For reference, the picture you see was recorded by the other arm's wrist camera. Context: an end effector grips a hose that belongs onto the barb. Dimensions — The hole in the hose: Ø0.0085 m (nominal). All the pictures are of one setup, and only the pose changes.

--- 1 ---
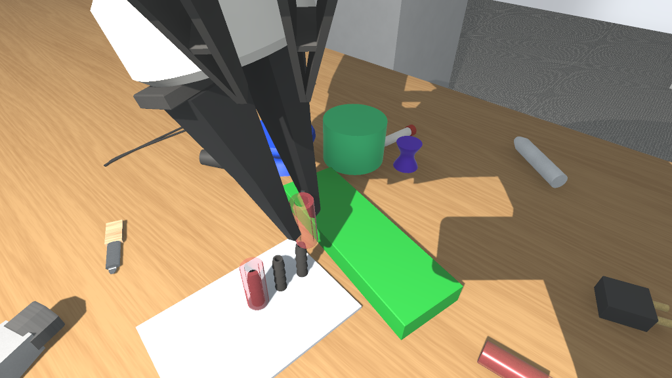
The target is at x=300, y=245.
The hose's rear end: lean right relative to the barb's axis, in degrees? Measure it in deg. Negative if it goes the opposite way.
-4
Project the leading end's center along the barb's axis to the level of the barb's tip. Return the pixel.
x=307, y=248
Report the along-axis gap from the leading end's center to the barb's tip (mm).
7.8 mm

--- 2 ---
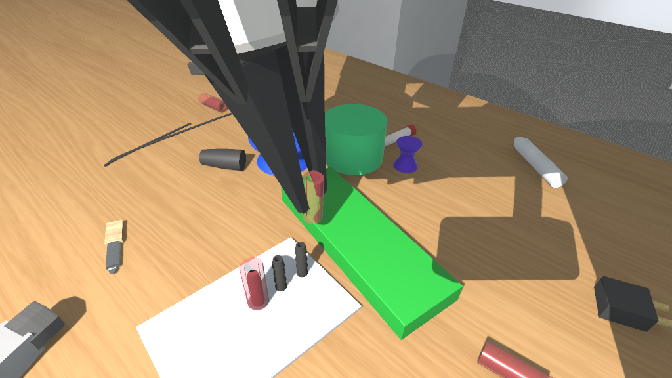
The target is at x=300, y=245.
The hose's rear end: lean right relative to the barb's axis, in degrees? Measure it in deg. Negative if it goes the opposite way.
+2
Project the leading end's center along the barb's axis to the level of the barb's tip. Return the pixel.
x=312, y=217
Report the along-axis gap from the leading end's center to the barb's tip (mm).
0.4 mm

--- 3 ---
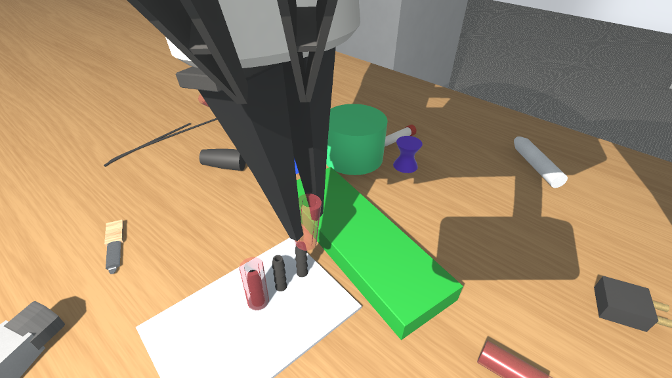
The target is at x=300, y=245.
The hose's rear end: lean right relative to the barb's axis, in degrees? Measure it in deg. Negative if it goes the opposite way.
+5
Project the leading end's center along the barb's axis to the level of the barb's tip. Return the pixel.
x=306, y=247
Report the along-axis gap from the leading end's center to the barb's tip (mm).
5.5 mm
